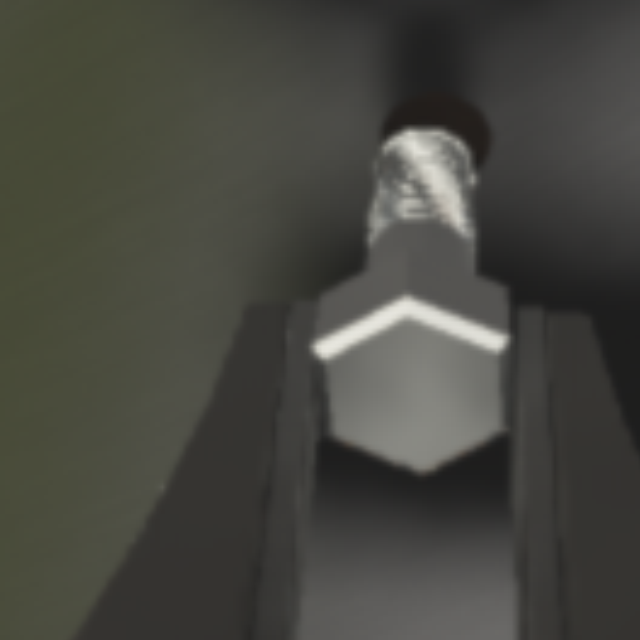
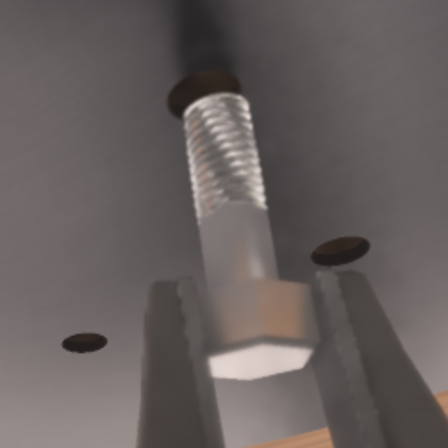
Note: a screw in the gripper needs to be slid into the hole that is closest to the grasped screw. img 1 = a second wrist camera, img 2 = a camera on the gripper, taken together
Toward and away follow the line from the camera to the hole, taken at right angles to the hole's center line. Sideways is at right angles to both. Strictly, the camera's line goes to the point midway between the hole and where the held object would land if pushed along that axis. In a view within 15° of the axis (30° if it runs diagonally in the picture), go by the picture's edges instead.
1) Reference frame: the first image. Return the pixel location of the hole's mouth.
[435, 139]
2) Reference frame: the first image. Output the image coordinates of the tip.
[424, 169]
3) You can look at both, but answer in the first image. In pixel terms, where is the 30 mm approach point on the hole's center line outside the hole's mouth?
[427, 463]
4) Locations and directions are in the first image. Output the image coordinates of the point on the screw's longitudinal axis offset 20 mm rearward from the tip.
[416, 341]
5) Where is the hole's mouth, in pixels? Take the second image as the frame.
[203, 96]
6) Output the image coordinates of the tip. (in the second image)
[215, 111]
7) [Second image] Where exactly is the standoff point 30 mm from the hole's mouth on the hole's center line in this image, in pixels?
[257, 383]
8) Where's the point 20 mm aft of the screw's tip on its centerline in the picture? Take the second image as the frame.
[246, 307]
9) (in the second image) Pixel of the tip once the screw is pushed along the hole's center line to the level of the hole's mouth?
[211, 91]
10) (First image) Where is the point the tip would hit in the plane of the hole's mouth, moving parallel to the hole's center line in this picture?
[425, 148]
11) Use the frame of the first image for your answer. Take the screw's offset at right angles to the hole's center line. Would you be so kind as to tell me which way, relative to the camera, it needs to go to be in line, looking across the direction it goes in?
Toward the camera
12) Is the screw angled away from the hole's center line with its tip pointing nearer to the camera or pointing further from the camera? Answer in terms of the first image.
Further
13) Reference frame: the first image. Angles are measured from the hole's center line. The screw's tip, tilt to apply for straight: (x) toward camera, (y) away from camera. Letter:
x
